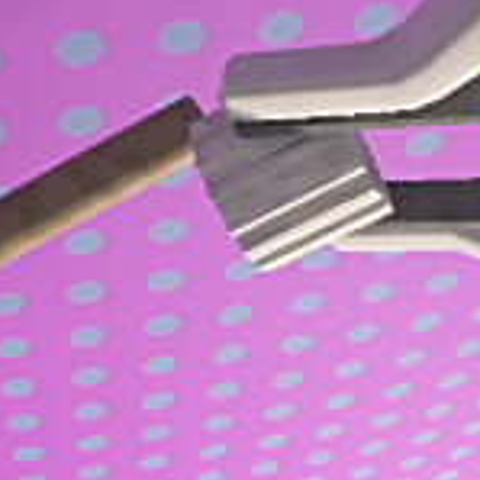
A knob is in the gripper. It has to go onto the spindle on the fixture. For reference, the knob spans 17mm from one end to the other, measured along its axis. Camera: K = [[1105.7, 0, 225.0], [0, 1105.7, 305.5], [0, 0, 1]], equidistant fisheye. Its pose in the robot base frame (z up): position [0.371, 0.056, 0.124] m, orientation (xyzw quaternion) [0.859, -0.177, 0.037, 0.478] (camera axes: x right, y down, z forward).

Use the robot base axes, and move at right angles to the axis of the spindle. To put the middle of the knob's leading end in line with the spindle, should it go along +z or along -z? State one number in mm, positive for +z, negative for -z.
-17
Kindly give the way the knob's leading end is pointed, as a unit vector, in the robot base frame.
[-0.98, -0.18, 0.00]
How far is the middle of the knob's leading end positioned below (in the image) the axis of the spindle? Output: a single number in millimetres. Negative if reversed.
10
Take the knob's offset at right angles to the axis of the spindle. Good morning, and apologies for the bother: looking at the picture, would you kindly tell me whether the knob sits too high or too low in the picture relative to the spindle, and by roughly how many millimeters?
Too low, by 10 mm
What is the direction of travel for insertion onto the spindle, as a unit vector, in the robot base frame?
[-0.98, -0.17, 0.00]
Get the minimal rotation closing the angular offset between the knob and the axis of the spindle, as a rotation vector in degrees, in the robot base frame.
[0, 0, -1]
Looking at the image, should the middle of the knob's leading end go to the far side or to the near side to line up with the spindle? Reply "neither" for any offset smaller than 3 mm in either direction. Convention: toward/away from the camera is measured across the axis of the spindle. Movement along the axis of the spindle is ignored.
far side
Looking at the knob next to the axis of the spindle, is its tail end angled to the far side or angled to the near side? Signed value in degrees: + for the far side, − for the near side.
0
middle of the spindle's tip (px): (201, 123)
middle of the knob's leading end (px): (230, 196)
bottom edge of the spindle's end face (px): (216, 151)
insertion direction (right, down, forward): [-0.87, 0.42, 0.25]
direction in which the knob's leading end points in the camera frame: [-0.87, 0.42, 0.26]
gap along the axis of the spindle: 2 mm
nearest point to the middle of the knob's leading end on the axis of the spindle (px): (213, 117)
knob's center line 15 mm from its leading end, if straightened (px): (340, 142)
